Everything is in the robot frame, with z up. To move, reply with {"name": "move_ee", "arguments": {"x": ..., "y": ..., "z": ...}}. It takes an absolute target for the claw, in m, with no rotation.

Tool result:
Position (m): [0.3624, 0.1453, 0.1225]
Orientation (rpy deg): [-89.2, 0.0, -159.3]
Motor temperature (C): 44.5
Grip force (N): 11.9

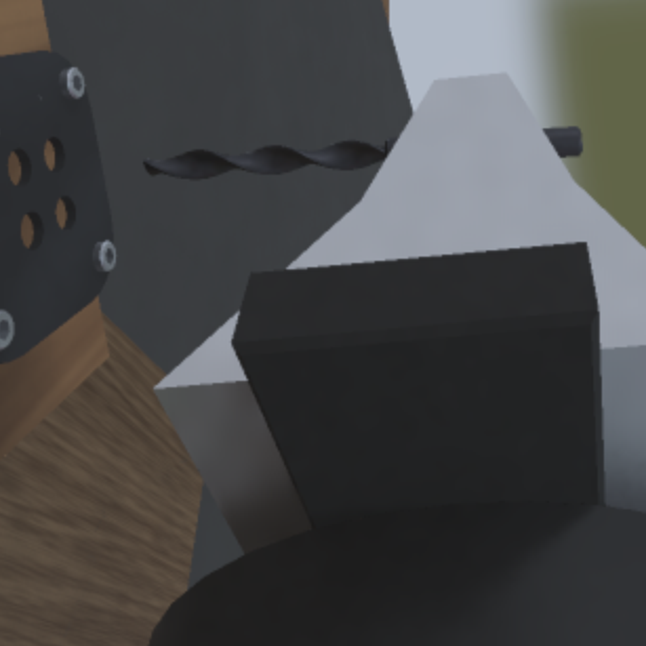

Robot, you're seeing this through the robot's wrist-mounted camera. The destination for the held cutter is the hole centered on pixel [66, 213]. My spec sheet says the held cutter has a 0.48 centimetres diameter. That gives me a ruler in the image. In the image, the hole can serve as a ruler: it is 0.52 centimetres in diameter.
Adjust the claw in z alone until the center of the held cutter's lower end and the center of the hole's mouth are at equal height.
{"name": "move_ee", "arguments": {"x": 0.3624, "y": 0.1453, "z": 0.1140}}
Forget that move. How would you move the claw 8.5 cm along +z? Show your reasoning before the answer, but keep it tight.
Now at [0.3624, 0.1453, 0.1225]
Move by [0.0000, 0.0000, 0.0850]
x: 0.3624 + 0.0000 = 0.3624
y: 0.1453 + 0.0000 = 0.1453
z: 0.1225 + 0.0850 = 0.2075
=> {"name": "move_ee", "arguments": {"x": 0.3624, "y": 0.1453, "z": 0.2075}}
